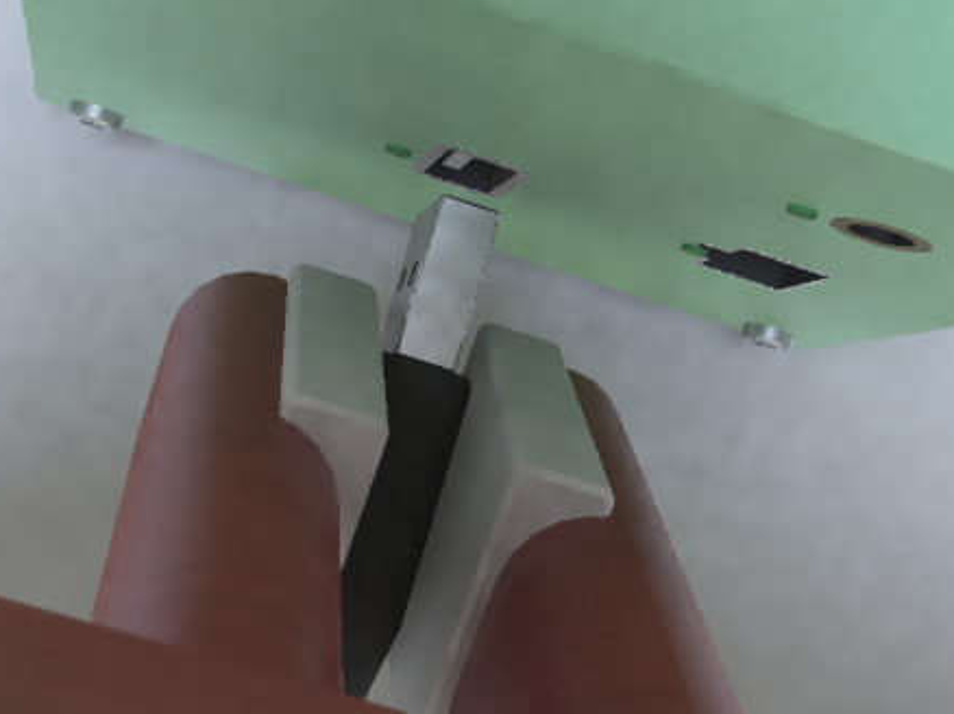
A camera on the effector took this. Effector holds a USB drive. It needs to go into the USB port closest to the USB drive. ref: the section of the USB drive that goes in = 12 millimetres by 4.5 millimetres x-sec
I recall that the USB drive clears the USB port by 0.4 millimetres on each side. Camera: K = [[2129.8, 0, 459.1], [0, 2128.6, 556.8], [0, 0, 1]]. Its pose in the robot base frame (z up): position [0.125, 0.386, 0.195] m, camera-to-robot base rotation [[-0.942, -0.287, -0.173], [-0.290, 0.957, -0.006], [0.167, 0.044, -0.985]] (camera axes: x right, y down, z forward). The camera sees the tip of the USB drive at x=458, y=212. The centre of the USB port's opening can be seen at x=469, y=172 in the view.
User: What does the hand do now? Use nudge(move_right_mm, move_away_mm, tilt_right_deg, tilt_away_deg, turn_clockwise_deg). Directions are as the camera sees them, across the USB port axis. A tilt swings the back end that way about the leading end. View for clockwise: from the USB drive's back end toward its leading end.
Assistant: nudge(-0.1, -0.1, 0, 0, 0)
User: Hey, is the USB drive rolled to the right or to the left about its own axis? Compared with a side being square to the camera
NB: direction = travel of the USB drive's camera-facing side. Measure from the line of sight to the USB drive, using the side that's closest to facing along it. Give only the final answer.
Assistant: Right
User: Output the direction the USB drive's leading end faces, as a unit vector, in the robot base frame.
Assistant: [0.01, -1.00, 0.00]
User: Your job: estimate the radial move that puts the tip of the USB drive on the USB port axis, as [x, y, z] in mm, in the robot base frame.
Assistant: [0.1, 0.0, 0.1]
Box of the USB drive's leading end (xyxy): [417, 192, 502, 230]
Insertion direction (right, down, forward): [0.29, -0.96, 0.01]
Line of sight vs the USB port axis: 79.8°
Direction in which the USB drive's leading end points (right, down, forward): [0.28, -0.96, 0.01]
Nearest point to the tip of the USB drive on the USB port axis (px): x=457, y=211
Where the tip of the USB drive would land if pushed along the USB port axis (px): x=470, y=172
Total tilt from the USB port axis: 0.1°
